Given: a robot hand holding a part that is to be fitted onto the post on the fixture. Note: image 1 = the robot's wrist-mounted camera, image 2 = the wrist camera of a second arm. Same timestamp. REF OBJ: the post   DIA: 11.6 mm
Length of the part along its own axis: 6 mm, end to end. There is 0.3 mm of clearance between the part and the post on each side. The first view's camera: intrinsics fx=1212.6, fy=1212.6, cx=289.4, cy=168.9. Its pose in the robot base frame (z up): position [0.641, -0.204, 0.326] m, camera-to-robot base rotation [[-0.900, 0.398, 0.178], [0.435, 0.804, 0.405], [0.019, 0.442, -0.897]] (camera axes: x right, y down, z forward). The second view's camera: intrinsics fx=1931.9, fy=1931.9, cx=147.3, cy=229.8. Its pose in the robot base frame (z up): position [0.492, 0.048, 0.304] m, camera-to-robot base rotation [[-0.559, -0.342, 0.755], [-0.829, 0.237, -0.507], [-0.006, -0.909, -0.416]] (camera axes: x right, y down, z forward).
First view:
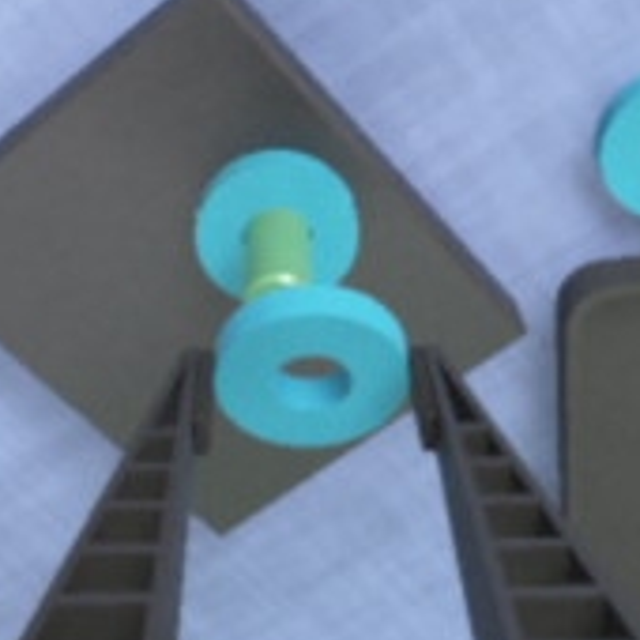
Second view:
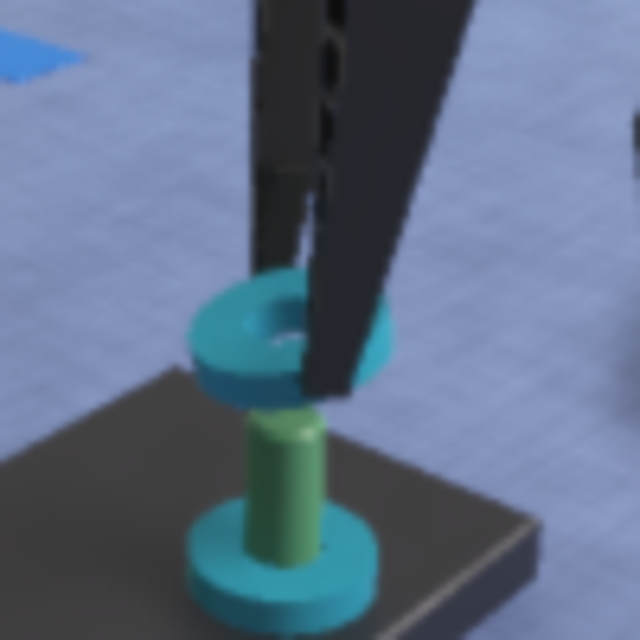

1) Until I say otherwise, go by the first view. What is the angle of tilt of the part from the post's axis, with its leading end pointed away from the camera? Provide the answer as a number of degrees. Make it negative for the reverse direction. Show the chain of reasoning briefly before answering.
If it were straight, the part would be seen about 35° from end-on
It's seen about 47° from end-on
Its rear end leans 47 - 35 = 12° away from the camera, so its leading end points towards the camera
Final answer: -12
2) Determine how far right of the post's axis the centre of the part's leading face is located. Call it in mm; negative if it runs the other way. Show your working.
Leading end at (310,352), post at (278,307)
Gap along the axis ≈ 12.6 mm
Pushed straight on, it lands at (307,307)
Its miss has a component of 29.5 px right
Scale that way ≈ 6.19 px/mm
Offset = 29.5 / 6.19 = 4.8 mm
Final answer: 4.8
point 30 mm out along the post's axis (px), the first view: (280,425)
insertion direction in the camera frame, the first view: [-0.02, -0.44, 0.90]
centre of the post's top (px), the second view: (285,415)
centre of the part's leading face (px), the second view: (294,355)
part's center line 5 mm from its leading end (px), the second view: (288,325)
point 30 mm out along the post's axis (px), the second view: (290,230)
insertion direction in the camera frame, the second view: [0.01, 0.91, 0.42]
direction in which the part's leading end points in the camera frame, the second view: [0.21, 0.87, 0.44]
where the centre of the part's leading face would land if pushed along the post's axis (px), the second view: (292,431)
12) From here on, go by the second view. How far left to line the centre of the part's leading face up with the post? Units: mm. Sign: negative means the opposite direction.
1.1
